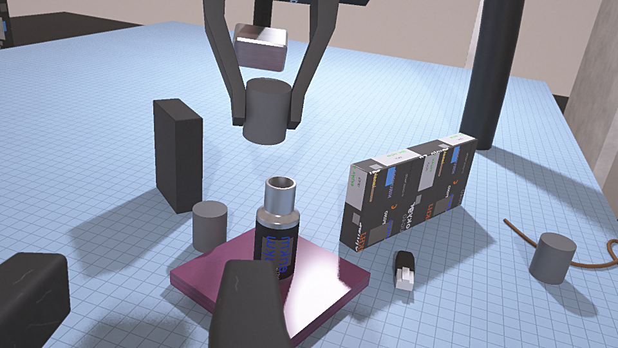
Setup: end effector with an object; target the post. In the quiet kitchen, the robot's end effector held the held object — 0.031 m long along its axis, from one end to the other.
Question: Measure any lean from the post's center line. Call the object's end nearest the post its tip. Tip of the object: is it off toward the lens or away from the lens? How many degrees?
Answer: Away from the lens, 5°
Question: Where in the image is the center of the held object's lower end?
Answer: (264, 135)
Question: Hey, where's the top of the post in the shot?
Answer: (281, 182)
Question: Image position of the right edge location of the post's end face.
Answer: (296, 183)
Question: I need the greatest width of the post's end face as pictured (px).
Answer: 31 px
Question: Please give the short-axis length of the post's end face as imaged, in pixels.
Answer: 14 px
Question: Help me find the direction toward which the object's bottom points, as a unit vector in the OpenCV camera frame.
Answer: [-0.14, 0.86, 0.50]
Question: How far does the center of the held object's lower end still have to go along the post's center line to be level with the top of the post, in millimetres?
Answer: 30.6 mm
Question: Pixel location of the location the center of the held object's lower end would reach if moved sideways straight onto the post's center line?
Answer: (284, 136)
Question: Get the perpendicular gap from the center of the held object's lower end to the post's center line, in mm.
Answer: 12.5 mm
